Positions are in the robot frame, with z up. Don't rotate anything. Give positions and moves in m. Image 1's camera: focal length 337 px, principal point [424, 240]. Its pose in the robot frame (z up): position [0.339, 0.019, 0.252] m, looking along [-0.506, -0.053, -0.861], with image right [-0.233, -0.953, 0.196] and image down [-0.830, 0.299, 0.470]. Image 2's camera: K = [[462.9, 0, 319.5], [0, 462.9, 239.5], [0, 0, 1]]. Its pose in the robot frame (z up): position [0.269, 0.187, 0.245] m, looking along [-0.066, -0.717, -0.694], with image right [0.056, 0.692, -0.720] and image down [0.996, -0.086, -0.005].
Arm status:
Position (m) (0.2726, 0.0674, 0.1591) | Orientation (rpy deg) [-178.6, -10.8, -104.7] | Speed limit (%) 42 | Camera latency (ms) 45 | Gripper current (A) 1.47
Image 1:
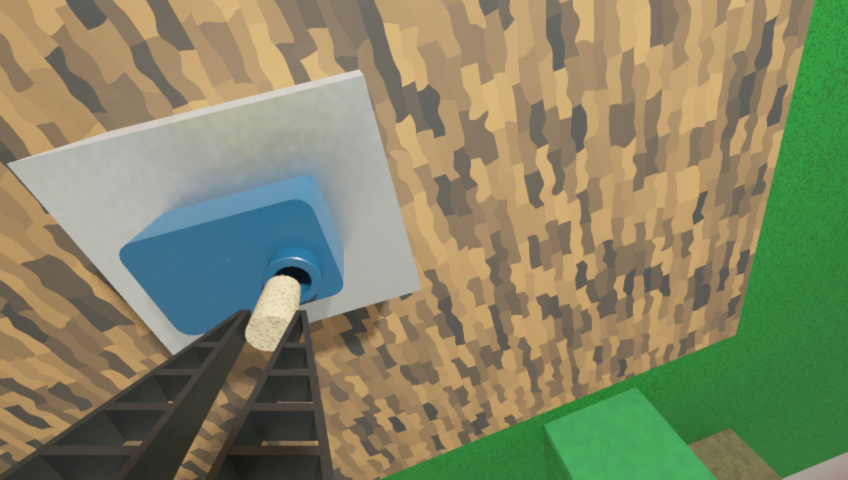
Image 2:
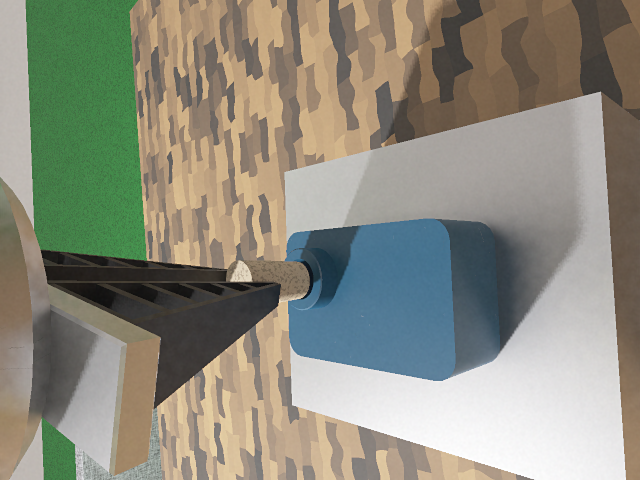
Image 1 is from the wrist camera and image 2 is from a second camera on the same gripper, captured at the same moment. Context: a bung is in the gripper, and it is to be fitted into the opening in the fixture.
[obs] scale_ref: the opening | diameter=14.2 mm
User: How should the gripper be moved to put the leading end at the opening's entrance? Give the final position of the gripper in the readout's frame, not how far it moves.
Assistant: (0.2724, 0.0644, 0.1552)
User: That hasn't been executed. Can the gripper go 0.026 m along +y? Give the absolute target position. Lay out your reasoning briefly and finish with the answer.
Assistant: Now at (0.2726, 0.0674, 0.1591)
Move by (0.0000, 0.0260, 0.0000)
x: 0.2726 + 0.0000 = 0.2726
y: 0.0674 + 0.0260 = 0.0934
z: 0.1591 + 0.0000 = 0.1591
=> (0.2726, 0.0934, 0.1591)
